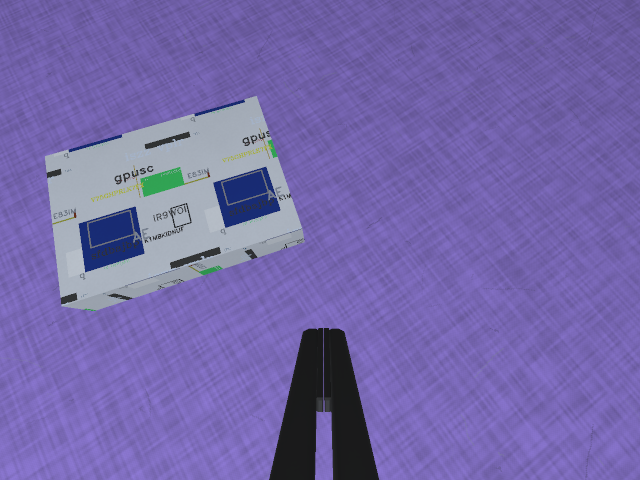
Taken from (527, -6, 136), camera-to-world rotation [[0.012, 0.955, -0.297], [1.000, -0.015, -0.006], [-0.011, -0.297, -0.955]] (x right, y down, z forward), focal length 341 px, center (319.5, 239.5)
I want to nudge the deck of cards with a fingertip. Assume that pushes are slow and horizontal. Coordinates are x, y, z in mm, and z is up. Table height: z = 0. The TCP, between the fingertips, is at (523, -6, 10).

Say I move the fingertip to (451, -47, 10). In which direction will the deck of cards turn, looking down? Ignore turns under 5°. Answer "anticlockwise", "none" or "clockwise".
anticlockwise

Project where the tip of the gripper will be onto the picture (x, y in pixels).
(223, 155)

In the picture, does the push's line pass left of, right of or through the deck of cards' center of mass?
Right of it
